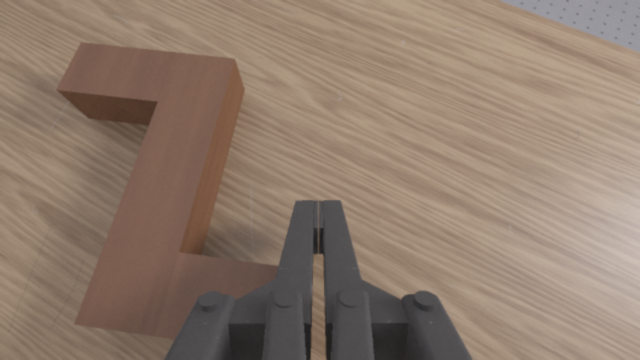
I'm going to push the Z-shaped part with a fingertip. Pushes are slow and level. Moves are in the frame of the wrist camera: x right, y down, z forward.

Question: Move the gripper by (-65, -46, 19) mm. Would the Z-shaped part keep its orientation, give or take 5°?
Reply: No

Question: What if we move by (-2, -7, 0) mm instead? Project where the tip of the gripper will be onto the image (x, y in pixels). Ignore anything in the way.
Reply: (311, 194)

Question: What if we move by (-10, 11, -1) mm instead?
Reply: (289, 243)
